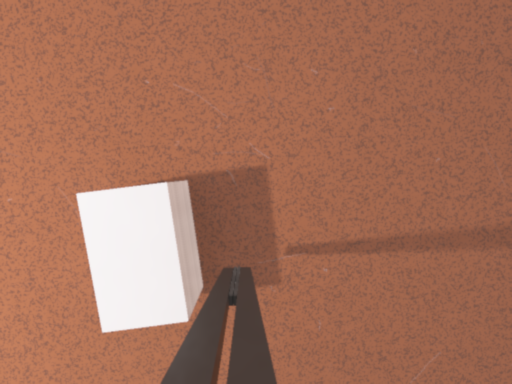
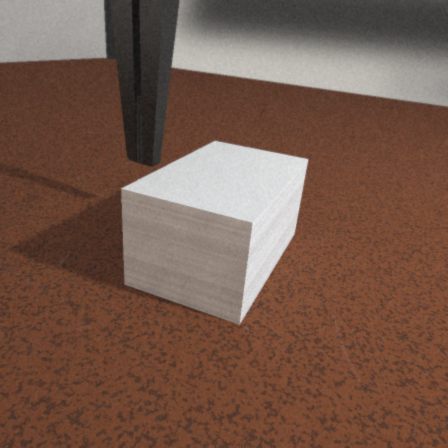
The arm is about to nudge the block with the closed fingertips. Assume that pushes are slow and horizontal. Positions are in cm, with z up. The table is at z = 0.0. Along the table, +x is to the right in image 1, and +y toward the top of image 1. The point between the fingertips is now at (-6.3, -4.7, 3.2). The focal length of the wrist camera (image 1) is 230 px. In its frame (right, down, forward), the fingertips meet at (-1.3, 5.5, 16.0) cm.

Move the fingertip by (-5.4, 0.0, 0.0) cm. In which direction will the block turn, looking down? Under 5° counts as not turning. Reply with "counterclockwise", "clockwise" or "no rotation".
clockwise
